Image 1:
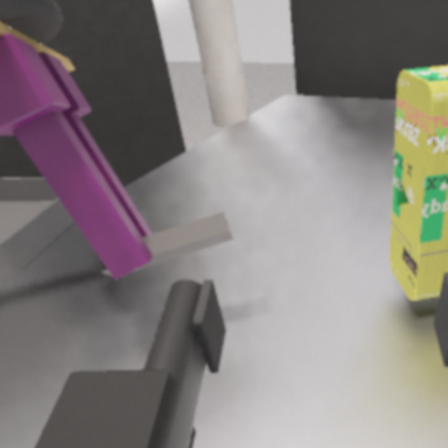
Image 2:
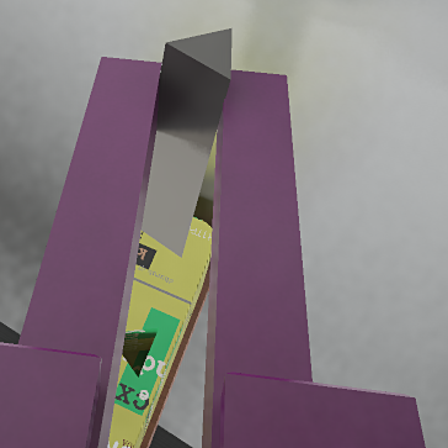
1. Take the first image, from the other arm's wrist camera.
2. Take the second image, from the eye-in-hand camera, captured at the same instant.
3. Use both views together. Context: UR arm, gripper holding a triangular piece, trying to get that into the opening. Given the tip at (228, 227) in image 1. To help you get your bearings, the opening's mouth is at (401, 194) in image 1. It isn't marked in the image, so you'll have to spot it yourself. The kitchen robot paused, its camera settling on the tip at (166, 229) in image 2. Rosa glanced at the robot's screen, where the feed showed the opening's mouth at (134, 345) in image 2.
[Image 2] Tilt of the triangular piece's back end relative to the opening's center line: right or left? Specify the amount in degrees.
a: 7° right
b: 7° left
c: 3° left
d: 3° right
d
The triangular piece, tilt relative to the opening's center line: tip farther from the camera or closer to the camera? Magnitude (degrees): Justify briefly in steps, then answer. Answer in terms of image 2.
If it were straight, the triangular piece would be seen about 24° from end-on
It's seen about 34° from end-on
Its back end leans 34 - 24 = 10° farther from the camera, so its tip points closer to the camera
So: closer, 10°
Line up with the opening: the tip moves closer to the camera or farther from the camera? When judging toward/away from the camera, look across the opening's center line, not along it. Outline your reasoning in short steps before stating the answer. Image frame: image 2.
Image 2: tip at (166, 229), opening at (134, 345)
Image 1: tip at (228, 227), opening at (401, 194)
Let g be the gap along the axis, d the offset away from image 2's camera, and s the offset to the right in image 2
s ≈ 5.1 mm
In image 2 it looks 28.7 mm out along the axis: 0.27 g + 0.96 d - 0.03 s = 28.7
In image 1 it looks 86.0 mm out along the axis: 0.93 g + 0.07 d + 0.35 s = 86.0
Solving: g = 90.2 mm, d = 4.7 mm
So: closer
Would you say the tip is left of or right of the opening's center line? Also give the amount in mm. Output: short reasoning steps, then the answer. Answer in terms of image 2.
Tip at (166, 229), opening at (134, 345)
Gap along the axis ≈ 89.9 mm
Pushed straight in, it lands at (150, 334)
Its miss has a component of 14.2 px right
Scale that way ≈ 2.81 px/mm
Offset = 14.2 / 2.81 = 5.1 mm
So: right, 5.1 mm
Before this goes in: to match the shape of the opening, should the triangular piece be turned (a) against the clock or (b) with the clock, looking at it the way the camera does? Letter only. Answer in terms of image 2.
b
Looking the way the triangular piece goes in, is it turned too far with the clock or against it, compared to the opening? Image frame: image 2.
Against it
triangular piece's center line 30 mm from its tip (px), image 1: (171, 245)
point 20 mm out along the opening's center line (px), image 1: (364, 199)
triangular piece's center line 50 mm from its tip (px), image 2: (198, 95)
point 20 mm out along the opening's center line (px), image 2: (136, 328)
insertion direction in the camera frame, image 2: [-0.04, 0.58, 0.81]
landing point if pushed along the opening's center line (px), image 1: (398, 201)
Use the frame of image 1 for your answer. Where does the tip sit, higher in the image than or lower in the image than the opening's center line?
lower
